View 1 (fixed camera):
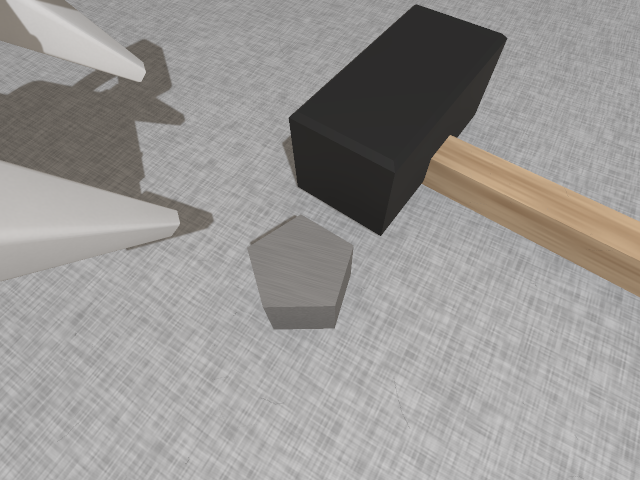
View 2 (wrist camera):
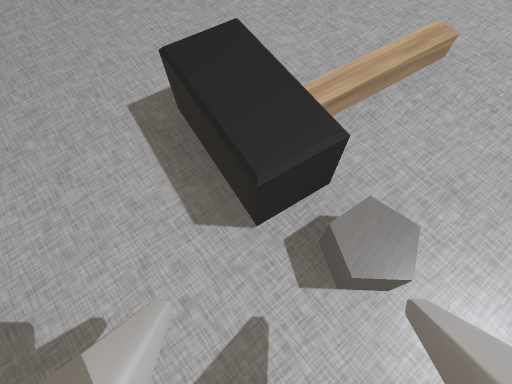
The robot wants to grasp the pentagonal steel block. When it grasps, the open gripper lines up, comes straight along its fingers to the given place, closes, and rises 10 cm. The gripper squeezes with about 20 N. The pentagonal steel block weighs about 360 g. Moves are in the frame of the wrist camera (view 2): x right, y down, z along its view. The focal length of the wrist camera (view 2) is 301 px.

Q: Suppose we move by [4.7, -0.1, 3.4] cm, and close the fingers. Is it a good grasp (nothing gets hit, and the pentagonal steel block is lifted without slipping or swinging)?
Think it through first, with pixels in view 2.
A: Open fingertips: [297, 276] and [474, 275]
Their height above the table: 4.3 cm
Way in: clear.
Between the pads: nothing. They close 1.2 cm short of it.
Answer: No
